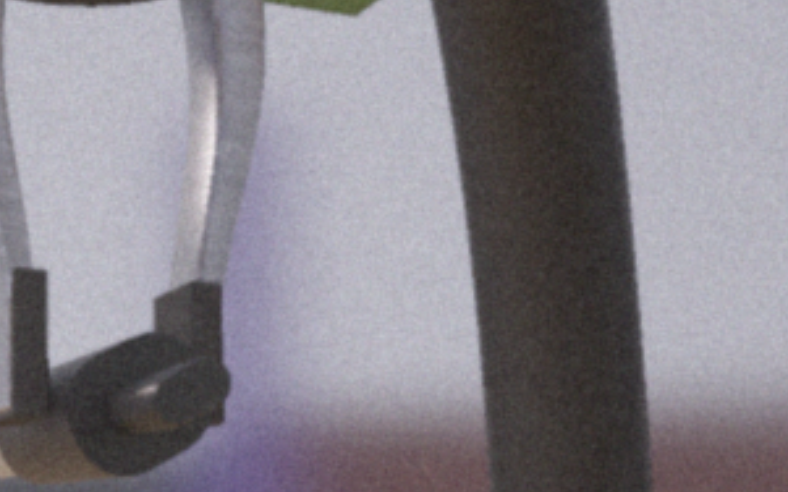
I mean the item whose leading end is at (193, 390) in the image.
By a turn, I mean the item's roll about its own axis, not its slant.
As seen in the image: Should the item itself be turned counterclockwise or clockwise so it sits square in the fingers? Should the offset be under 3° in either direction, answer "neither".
Clockwise
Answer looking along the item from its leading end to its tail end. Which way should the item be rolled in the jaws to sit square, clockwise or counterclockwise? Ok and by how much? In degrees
28° clockwise
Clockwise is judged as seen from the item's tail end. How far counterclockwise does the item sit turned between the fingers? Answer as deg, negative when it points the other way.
-28
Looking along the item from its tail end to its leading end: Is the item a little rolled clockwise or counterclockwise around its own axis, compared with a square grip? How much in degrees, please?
28° clockwise
